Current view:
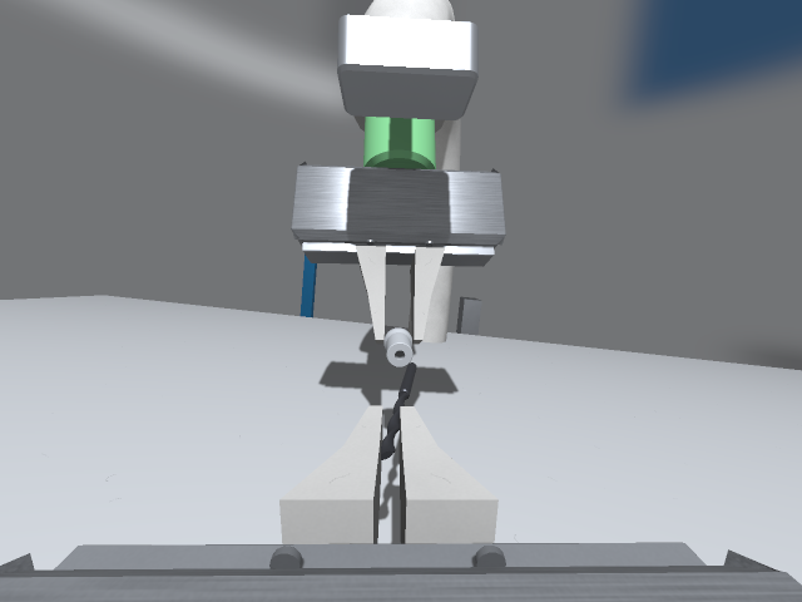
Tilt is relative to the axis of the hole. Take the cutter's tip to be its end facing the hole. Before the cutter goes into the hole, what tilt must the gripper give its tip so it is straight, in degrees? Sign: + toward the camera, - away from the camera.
+2°

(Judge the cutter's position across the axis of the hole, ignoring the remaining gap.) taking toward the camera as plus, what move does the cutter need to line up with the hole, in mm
+6 mm

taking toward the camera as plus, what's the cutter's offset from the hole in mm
-6 mm

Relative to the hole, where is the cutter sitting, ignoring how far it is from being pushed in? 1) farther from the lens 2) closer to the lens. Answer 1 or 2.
1

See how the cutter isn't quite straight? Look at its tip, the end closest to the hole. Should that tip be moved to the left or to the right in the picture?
Left

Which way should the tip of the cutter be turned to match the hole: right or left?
Left

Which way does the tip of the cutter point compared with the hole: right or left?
Right

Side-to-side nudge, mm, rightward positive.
-5 mm

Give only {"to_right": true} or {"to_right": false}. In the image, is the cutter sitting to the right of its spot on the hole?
{"to_right": true}

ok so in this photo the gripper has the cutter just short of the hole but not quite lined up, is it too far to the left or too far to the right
too far to the right
